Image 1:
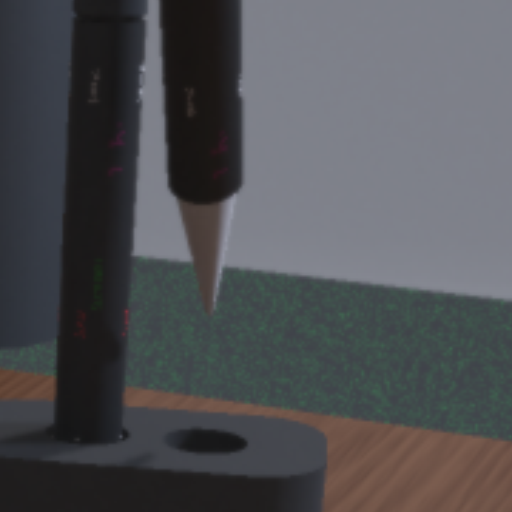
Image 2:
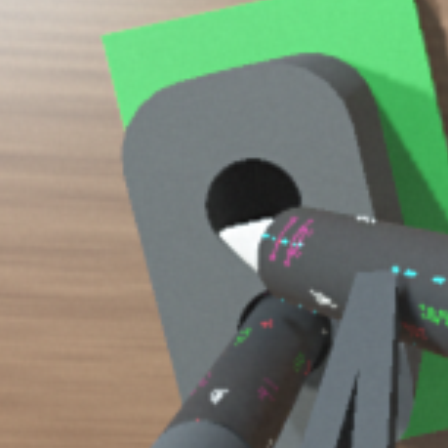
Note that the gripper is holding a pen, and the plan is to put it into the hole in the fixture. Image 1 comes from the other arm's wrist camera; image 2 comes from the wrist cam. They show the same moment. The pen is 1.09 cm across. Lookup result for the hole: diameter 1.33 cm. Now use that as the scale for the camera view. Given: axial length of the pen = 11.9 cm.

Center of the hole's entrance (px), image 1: (204,441)
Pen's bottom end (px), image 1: (209,313)
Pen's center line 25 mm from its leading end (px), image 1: (205,182)
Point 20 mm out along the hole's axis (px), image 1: (214,315)
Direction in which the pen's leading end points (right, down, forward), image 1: [0.12, 0.62, 0.77]
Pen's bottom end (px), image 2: (225,234)
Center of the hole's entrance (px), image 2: (253,206)
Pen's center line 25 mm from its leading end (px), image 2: (301,255)
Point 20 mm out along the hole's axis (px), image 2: (229,227)
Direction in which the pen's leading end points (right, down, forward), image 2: [-0.51, -0.08, 0.86]
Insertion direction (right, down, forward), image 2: [-0.03, -0.14, 0.99]
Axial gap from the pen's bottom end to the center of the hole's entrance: 20.1 mm
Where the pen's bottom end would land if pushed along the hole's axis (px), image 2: (249,212)
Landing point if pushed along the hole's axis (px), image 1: (200,439)

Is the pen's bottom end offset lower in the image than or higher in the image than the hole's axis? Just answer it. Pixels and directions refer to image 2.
Lower

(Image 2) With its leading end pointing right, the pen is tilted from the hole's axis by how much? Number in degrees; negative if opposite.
-29.0

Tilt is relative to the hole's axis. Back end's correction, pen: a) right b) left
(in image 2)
b

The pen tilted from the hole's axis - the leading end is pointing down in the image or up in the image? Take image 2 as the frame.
Down

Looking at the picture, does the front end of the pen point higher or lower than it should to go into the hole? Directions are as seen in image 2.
lower
